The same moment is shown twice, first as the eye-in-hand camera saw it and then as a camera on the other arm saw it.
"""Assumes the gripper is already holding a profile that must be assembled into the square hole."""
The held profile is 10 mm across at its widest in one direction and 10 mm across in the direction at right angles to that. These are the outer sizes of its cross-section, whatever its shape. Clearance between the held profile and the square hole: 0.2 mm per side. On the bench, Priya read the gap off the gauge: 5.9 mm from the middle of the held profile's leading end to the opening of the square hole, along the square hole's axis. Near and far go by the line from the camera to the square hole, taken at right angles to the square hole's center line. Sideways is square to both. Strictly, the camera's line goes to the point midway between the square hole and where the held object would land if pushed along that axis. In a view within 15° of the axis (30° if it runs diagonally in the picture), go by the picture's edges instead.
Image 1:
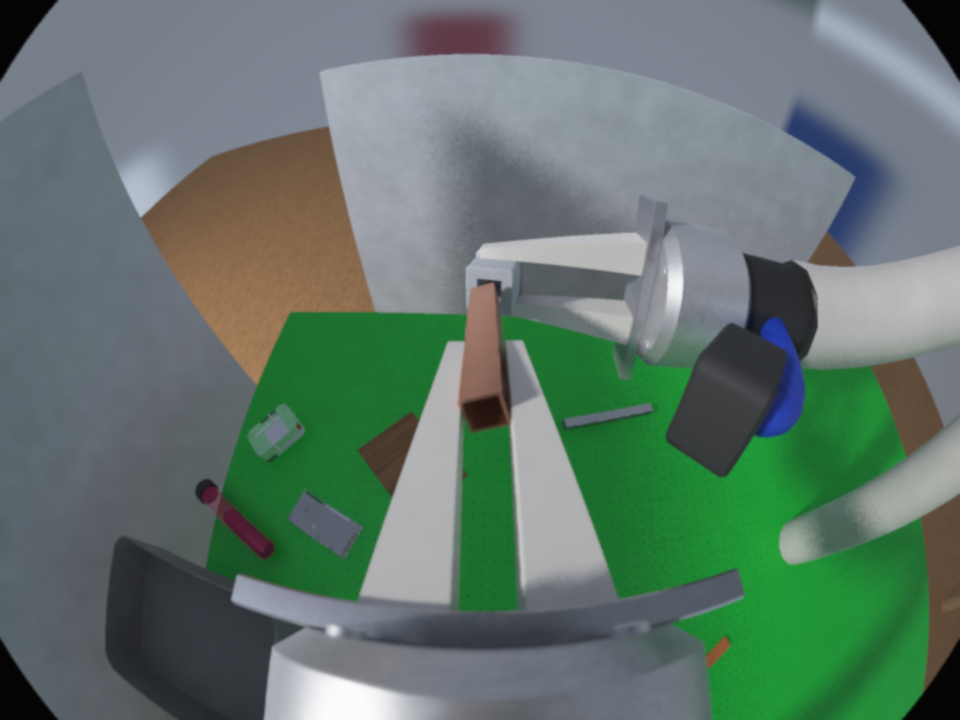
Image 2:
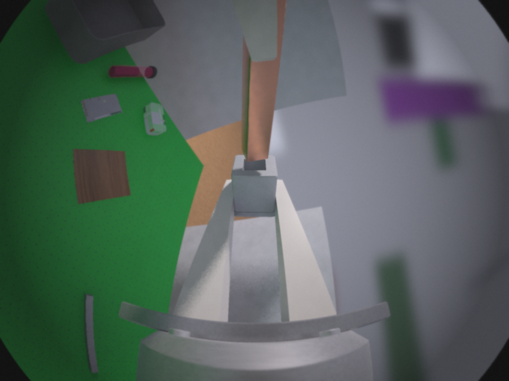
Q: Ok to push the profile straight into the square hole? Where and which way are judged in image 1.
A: No. Swing the profile's rear end 11° left and 9° to the far side, pivoting on its leading end. Roll it 17° clockwise, as seen from its rear end. Then push it straight in.
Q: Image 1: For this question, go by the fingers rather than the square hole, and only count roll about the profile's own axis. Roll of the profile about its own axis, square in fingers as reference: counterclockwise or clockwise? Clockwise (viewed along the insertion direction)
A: counterclockwise
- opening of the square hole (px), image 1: (489, 291)
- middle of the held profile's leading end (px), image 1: (485, 296)
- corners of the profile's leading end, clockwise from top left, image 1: (469, 288), (493, 282), (500, 304), (476, 310)
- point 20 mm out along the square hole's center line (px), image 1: (476, 311)
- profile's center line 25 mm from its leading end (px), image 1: (485, 323)
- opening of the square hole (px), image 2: (254, 164)
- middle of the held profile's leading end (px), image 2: (254, 153)
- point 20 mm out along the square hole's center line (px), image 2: (254, 123)
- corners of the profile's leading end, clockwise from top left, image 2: (241, 147), (261, 145), (268, 158), (246, 162)
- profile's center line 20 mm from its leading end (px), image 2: (257, 113)
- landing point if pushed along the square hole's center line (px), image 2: (254, 164)
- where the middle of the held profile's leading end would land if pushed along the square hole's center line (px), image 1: (488, 291)
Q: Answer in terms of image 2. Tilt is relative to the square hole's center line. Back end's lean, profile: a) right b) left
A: a
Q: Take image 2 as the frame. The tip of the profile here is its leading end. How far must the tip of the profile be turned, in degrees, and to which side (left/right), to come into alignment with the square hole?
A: 3 degrees, right
